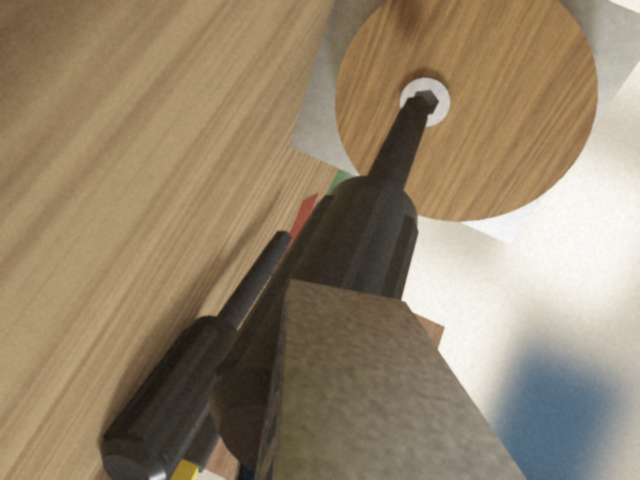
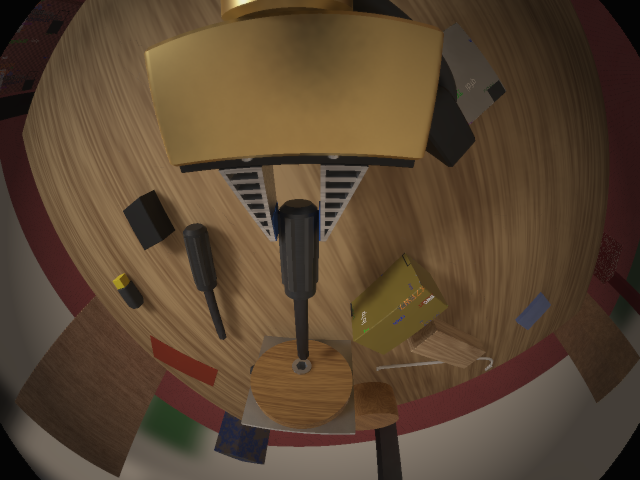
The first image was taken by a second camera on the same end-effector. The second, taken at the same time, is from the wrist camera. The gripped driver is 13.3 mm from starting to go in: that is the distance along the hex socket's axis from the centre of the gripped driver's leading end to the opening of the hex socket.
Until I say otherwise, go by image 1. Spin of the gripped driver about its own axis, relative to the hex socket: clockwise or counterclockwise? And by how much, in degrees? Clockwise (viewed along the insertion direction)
Counterclockwise, 3°
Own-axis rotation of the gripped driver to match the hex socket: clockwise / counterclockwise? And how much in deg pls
Clockwise, 3°
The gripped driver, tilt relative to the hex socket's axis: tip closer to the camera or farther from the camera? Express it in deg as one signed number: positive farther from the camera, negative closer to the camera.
1
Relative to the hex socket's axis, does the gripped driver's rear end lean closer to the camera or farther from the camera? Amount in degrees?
Closer, 1°
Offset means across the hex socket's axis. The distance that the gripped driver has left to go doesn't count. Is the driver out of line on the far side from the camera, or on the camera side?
On the camera side, 1.9 mm.
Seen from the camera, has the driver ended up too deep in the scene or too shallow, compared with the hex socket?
Too shallow
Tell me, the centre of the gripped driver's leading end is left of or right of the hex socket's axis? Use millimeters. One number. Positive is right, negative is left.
-1.9
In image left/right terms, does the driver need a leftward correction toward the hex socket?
No
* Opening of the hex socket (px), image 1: (424, 102)
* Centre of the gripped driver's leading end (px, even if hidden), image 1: (416, 108)
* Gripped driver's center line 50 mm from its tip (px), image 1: (391, 167)
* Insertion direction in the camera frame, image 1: [0.28, -0.53, 0.80]
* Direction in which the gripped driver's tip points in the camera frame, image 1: [0.28, -0.52, 0.81]
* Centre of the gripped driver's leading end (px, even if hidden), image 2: (303, 356)
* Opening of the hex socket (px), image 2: (301, 365)
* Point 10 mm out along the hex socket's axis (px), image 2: (301, 359)
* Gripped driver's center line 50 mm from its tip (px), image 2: (301, 318)
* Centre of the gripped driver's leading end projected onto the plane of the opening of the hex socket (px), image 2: (303, 363)
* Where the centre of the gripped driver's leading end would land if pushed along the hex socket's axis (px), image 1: (421, 96)
